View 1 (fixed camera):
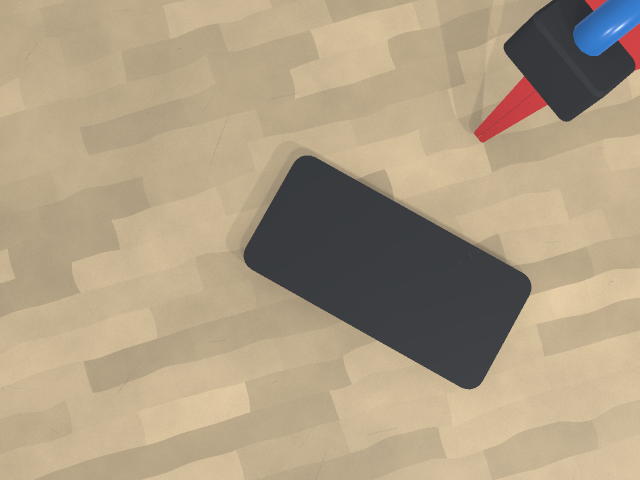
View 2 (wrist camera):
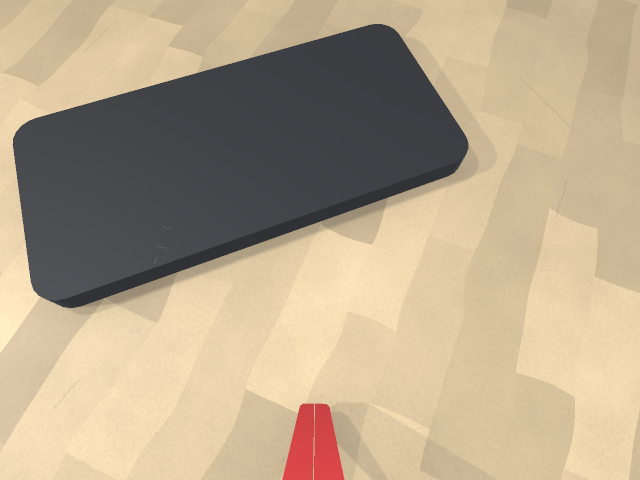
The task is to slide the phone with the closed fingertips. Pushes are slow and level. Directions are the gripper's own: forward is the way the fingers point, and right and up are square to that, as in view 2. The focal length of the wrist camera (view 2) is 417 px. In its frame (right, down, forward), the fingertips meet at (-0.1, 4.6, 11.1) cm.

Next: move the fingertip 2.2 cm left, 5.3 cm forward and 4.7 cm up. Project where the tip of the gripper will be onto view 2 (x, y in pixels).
(251, 181)

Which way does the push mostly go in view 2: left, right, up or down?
up

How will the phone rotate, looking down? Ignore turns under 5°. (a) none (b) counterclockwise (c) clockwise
a

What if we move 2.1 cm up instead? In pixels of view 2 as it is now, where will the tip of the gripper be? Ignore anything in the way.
(315, 348)

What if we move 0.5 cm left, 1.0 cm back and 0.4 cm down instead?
(292, 456)
